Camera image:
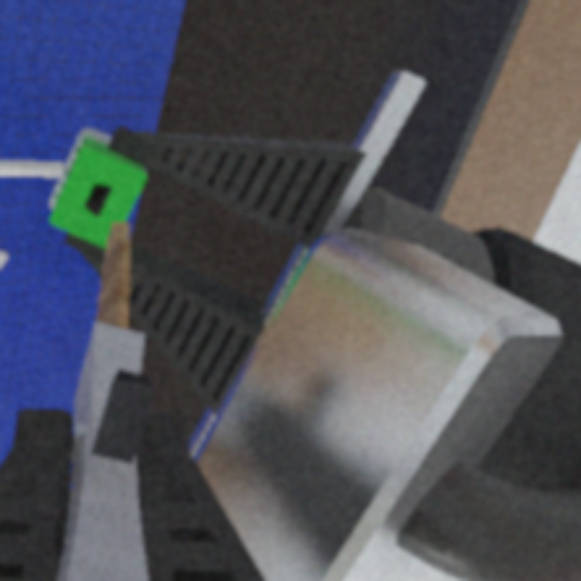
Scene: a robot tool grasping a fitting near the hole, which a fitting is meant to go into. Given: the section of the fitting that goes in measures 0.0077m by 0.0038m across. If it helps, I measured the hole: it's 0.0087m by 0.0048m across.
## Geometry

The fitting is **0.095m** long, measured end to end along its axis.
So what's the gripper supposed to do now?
Tilt the fitting's rear end 4.2° up in the image, pivoting on its leading end. Turn it 10.6° clockwise, as seen from its rear end. Move the fitting 5 mm left and 2 mm up in the image. Then slide it straight in.
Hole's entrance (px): (97, 198)
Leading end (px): (117, 237)
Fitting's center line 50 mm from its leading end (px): (109, 363)

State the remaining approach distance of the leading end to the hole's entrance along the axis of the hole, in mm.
Unclear from nearly end-on: roughly 18 to 36 mm. A look from the side would help.
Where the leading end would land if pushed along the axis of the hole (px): (116, 208)
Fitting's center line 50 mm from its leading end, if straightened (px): (120, 340)
